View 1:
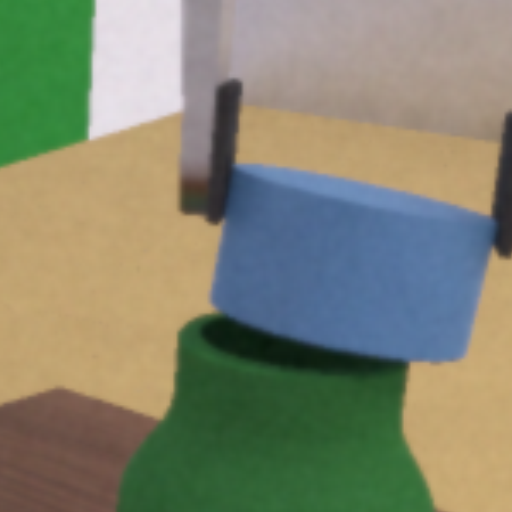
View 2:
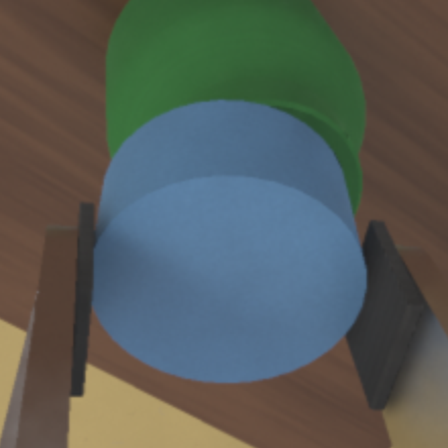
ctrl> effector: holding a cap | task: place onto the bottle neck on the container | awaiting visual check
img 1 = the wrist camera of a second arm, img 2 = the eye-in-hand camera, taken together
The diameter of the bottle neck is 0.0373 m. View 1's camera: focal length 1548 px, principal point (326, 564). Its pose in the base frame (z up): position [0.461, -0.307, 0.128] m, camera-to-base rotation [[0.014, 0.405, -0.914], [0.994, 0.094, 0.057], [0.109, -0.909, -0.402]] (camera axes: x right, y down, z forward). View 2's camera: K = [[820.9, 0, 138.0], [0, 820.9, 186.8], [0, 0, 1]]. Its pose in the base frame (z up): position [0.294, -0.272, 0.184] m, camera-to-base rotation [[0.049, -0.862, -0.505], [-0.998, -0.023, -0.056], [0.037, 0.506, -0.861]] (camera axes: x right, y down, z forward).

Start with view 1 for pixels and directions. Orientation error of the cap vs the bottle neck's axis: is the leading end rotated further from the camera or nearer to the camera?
Nearer
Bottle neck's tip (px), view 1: (294, 340)
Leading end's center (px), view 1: (338, 326)
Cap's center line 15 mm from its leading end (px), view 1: (358, 232)
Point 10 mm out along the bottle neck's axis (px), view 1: (301, 278)
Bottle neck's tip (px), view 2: (257, 198)
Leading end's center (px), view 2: (222, 205)
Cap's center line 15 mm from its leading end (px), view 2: (224, 262)
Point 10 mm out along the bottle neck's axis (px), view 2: (267, 229)
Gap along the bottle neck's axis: 2.9 mm
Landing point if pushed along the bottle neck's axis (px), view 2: (220, 196)
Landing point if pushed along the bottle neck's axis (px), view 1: (336, 344)
